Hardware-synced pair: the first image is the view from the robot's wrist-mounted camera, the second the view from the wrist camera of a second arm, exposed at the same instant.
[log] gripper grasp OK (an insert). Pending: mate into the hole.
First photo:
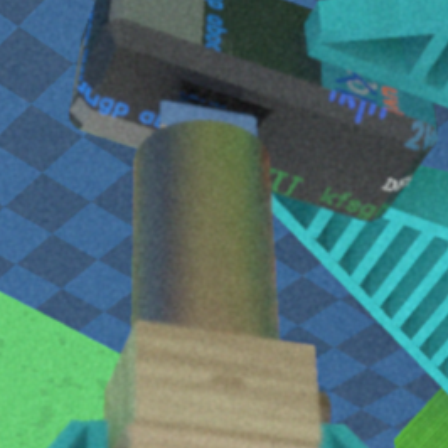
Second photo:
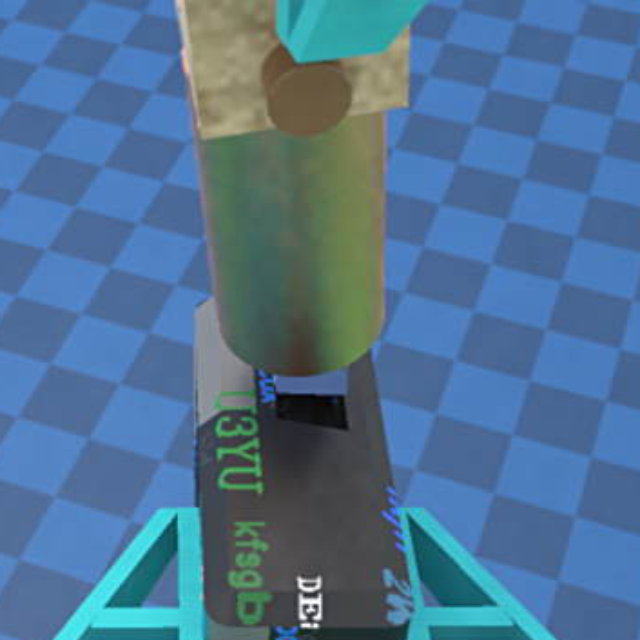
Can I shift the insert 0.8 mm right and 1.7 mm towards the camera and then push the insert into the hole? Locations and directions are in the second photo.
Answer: No. Tilt the insert's rear end 6.2 degrees right and 7.3 degrees away from the camera, pivoting on its leading end. Twist it 5.3 degrees clockwise, as seen from its rear end. Then make that move, and push it straight in.

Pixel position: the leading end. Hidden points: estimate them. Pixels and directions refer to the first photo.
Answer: (200, 125)

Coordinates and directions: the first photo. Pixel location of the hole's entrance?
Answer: (218, 115)

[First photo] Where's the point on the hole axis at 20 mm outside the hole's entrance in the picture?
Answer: (211, 241)

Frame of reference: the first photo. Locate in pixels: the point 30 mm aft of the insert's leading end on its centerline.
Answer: (205, 357)

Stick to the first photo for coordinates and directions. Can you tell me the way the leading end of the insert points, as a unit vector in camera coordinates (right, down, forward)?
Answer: [0.02, -0.87, 0.49]

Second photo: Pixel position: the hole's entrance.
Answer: (308, 387)

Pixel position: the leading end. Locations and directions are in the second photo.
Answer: (302, 356)

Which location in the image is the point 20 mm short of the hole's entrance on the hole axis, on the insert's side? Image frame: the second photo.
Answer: (328, 193)

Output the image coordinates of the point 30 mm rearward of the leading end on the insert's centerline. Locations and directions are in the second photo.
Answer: (284, 62)

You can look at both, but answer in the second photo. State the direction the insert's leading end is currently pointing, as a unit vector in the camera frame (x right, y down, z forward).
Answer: [0.11, 0.60, 0.79]

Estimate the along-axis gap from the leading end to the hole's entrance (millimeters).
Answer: 2.1 mm

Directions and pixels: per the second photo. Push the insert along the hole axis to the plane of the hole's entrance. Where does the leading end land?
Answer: (301, 374)

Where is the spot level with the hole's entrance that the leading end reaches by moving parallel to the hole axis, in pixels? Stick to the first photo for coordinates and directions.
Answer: (201, 113)
